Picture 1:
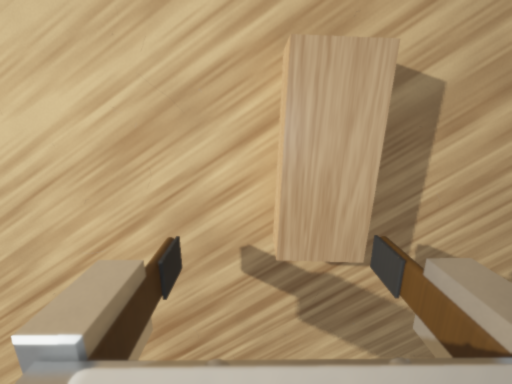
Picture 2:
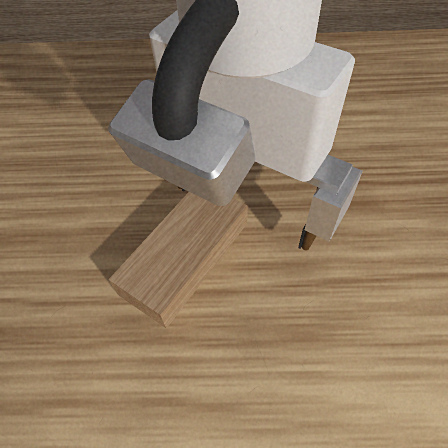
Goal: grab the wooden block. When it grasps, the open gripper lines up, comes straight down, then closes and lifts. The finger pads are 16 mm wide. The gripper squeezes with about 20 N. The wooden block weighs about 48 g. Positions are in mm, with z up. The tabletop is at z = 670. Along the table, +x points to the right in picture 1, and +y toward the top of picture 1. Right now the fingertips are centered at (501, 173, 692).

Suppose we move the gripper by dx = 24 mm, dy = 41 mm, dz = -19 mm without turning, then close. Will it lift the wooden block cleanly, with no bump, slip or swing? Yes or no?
Yes

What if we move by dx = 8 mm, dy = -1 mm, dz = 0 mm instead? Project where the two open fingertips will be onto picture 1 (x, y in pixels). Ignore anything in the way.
(198, 254) and (387, 253)

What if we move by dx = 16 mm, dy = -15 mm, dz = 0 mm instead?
(217, 280) and (400, 279)

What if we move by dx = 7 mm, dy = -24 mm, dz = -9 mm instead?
(203, 286) and (371, 285)
